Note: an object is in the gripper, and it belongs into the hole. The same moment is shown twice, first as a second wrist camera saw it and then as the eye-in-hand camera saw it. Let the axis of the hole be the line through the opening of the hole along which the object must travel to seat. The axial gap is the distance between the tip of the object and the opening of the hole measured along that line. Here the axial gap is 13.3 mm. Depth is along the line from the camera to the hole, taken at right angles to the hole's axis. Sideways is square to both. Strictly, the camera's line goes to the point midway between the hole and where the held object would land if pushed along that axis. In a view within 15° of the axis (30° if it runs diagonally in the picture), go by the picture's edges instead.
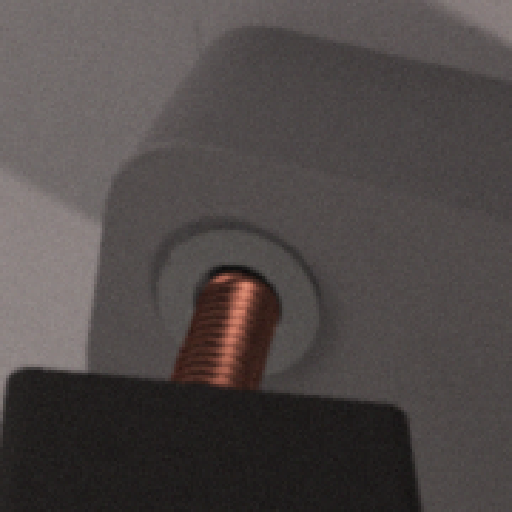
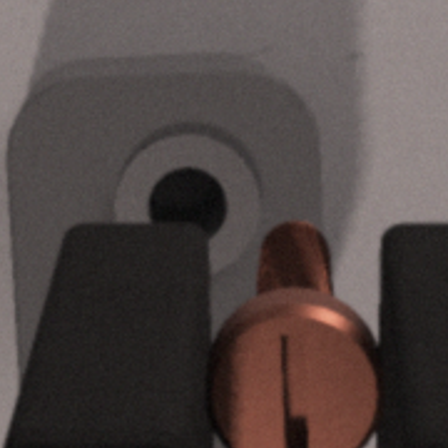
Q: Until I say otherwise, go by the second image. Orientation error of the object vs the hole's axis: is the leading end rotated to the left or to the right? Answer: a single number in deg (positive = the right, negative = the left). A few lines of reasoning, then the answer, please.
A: Leading end at (294, 253)
30 mm back along its center line: (294, 369)
If it were straight, that would be at (347, 338)
The difference has a component of 52.5 px to the left
At about 15.25 px/mm, that's 52.5 / 15.25 = 3.4 mm
Its tail end leans asin(3.4 / 30) = 7° that way, so its leading end points to the right
So: +7
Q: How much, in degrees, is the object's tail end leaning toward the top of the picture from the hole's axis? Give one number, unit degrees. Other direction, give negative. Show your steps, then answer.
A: Leading end at (294, 253)
30 mm back along its center line: (294, 369)
If it were straight, that would be at (347, 338)
The difference has a component of 31.1 px toward the bottom of the picture
At about 15.08 px/mm, that's 31.1 / 15.08 = 2.1 mm
Its tail end leans asin(2.1 / 30) = 4° that way, so its leading end points toward the top of the picture
So: -4
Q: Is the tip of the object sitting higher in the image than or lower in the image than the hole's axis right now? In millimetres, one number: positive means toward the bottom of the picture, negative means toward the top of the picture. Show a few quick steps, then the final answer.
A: Leading end at (294, 253), hole at (187, 206)
Gap along the axis ≈ 13.3 mm
Pushed straight in, it lands at (278, 227)
Its miss has a component of 22.0 px toward the bottom of the picture
Scale that way ≈ 10.86 px/mm
Offset = 22.0 / 10.86 = 2.0 mm
So: +2.0
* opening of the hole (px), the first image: (237, 304)
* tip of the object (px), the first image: (239, 306)
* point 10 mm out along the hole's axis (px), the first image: (204, 369)
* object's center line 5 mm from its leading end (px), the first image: (225, 349)
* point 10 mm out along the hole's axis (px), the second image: (193, 225)
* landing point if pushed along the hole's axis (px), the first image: (281, 222)
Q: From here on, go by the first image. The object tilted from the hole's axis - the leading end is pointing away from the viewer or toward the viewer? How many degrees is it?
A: toward, 6 degrees
